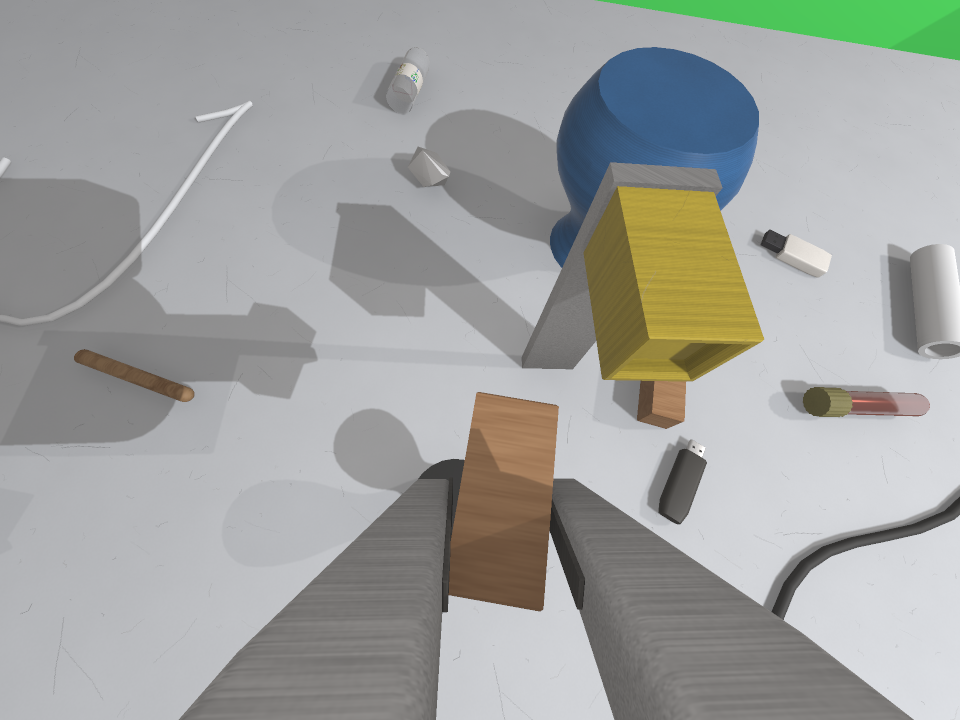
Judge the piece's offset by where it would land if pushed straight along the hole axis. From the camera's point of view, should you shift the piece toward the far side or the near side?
The far side
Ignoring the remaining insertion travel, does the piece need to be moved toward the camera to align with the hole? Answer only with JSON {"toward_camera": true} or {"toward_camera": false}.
{"toward_camera": false}
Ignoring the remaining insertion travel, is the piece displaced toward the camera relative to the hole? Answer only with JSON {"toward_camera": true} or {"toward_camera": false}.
{"toward_camera": true}
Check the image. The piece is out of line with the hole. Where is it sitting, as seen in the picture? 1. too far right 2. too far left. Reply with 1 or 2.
2
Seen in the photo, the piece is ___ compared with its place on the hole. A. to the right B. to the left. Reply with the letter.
B
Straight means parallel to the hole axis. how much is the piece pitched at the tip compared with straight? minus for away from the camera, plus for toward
-4°
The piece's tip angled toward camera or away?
away
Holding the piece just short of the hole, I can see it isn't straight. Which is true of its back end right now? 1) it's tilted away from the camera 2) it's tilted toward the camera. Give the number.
2
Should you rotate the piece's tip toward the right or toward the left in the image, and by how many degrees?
Toward the left, 9°
